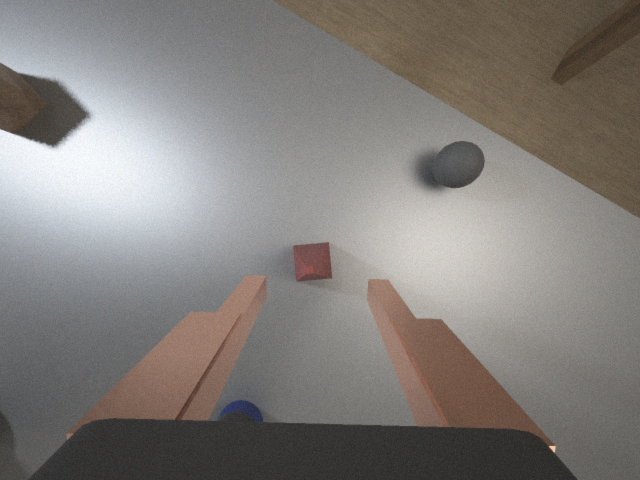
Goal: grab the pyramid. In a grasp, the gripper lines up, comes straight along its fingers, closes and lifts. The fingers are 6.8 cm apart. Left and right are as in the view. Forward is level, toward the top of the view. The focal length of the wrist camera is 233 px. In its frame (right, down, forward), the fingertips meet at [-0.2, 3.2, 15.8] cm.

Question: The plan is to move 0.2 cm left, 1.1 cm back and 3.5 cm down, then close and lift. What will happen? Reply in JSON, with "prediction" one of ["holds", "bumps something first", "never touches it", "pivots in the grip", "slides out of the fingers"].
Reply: {"prediction": "never touches it"}

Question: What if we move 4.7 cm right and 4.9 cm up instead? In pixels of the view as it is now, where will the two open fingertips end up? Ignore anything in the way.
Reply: [344, 303] and [489, 307]
